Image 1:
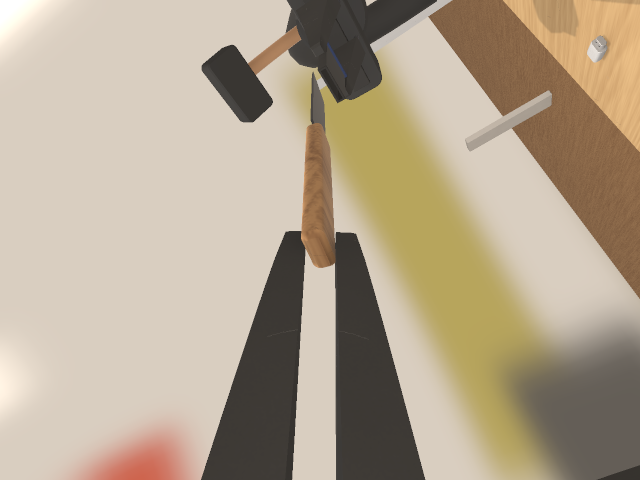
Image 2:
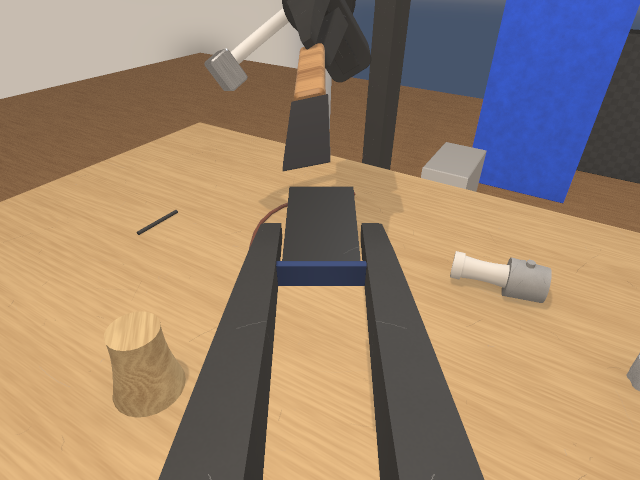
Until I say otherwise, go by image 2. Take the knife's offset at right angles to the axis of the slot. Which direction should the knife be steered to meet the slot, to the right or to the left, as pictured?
It should be steered to the right.
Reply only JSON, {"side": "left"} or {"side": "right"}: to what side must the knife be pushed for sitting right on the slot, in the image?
{"side": "right"}
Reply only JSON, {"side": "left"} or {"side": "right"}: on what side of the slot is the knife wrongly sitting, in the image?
{"side": "left"}
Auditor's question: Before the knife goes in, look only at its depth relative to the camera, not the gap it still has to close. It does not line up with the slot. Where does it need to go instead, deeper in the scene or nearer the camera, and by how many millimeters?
Deeper in the scene, 6 mm
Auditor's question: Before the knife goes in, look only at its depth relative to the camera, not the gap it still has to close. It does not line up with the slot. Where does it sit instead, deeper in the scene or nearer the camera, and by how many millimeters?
Nearer the camera, 6 mm
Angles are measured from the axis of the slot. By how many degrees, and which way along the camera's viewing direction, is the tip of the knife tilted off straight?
2° toward the camera
